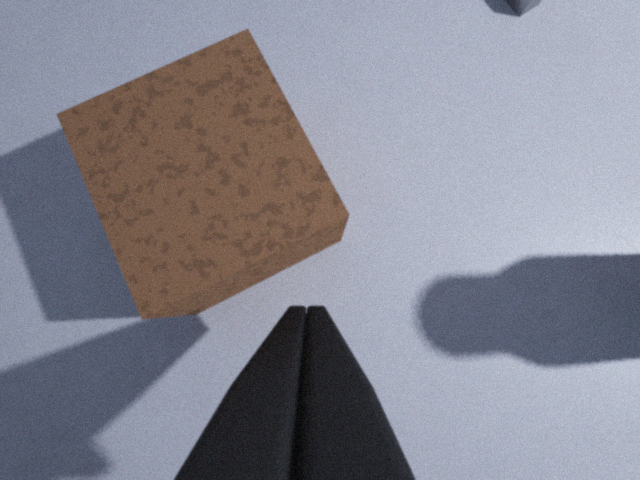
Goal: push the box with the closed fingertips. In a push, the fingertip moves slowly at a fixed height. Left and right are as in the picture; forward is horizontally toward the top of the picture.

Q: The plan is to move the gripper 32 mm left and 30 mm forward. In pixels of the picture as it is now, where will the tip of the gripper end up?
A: (210, 223)

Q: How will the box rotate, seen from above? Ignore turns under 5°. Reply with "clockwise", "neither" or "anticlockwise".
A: clockwise

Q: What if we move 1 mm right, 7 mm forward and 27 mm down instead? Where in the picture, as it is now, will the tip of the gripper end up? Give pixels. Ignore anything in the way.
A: (311, 296)

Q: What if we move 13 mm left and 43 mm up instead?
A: (230, 325)

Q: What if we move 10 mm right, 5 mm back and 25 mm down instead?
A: (335, 328)

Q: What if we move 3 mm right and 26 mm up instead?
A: (314, 321)

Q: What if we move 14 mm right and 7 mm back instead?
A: (351, 340)

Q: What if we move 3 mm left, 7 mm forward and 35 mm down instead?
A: (303, 295)

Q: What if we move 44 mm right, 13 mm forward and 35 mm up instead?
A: (499, 262)
